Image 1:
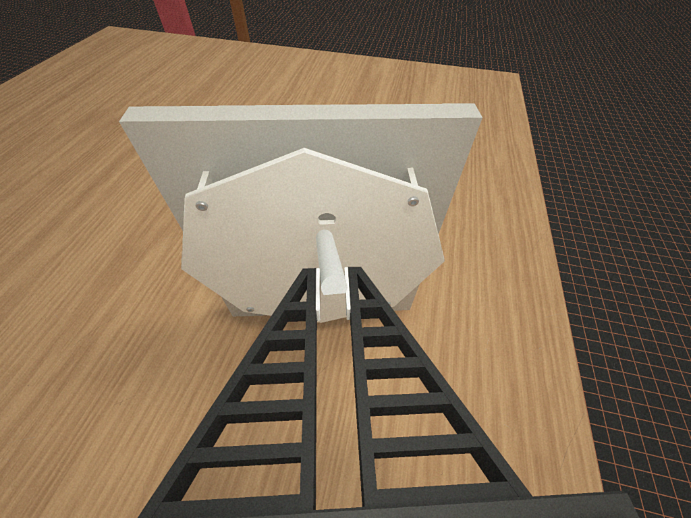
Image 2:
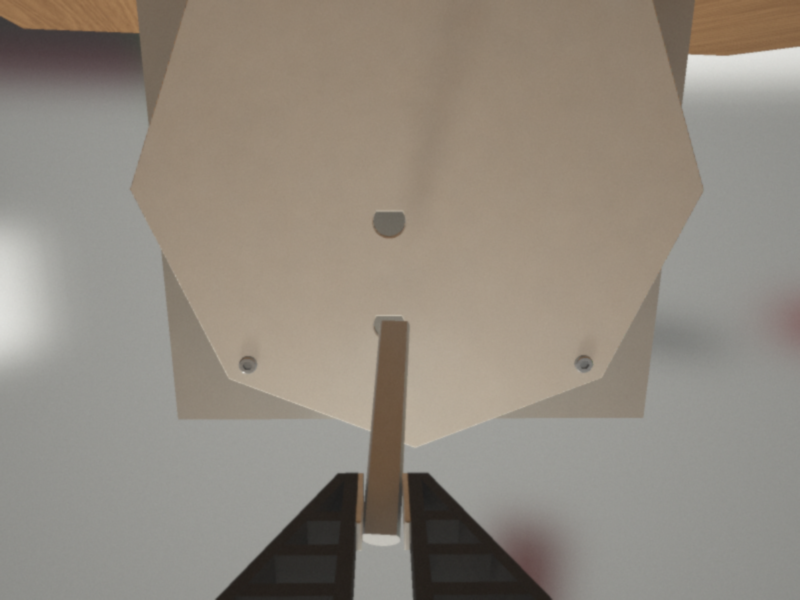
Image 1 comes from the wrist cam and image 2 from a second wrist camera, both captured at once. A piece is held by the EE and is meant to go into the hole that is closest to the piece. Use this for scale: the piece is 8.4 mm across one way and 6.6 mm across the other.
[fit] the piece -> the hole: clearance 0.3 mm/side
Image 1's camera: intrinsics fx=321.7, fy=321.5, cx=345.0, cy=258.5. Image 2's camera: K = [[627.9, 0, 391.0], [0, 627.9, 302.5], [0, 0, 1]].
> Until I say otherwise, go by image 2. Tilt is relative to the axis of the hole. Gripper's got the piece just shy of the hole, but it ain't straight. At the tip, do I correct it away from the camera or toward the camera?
Away
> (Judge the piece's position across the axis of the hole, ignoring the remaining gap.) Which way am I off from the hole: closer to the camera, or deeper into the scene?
Closer to the camera.
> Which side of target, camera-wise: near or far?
Near.
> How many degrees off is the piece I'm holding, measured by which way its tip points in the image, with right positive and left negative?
5°
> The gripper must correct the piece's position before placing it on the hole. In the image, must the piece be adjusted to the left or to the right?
To the left
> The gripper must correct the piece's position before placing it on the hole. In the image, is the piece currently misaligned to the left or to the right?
To the right
